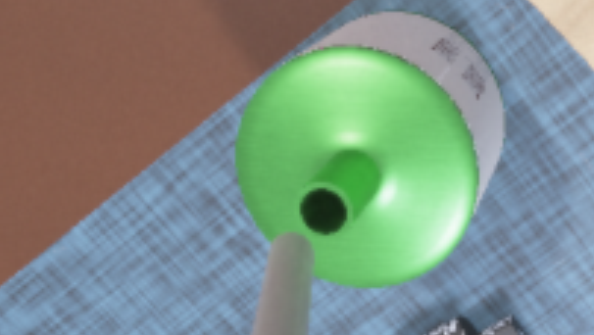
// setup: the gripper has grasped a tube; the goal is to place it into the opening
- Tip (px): (292, 253)
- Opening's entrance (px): (323, 211)
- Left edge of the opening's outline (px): (299, 211)
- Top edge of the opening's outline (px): (320, 188)
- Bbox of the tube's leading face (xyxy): [269, 232, 314, 275]
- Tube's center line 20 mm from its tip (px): (288, 279)
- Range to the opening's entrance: 29.0 cm
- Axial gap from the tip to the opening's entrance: 23 mm
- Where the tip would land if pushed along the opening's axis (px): (318, 222)
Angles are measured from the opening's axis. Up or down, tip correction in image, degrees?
Up 2.6°
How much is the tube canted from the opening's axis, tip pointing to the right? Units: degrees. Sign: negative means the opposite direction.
-11.9
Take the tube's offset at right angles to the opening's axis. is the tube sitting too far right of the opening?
no
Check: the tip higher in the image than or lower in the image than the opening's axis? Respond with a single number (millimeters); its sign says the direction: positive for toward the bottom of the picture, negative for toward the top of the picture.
2
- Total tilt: 12.2 degrees
